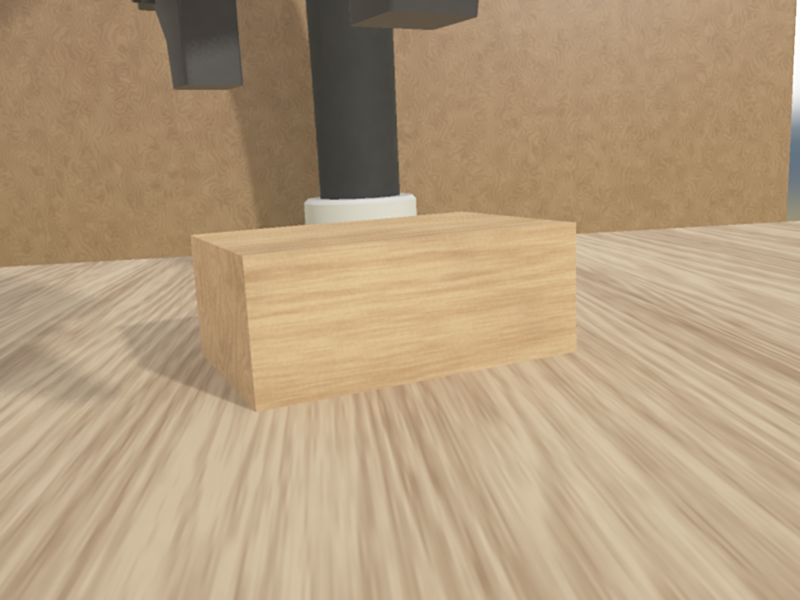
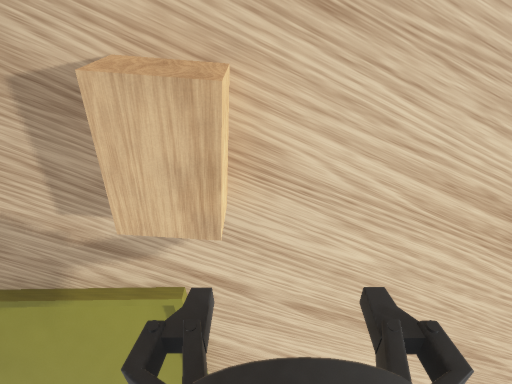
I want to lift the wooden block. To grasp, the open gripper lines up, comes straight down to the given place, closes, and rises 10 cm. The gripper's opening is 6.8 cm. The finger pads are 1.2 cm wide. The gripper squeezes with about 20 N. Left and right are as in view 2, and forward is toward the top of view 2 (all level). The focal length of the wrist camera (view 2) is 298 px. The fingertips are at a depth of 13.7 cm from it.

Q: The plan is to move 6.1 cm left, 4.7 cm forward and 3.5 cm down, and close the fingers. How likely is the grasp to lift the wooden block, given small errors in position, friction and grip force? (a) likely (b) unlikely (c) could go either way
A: c
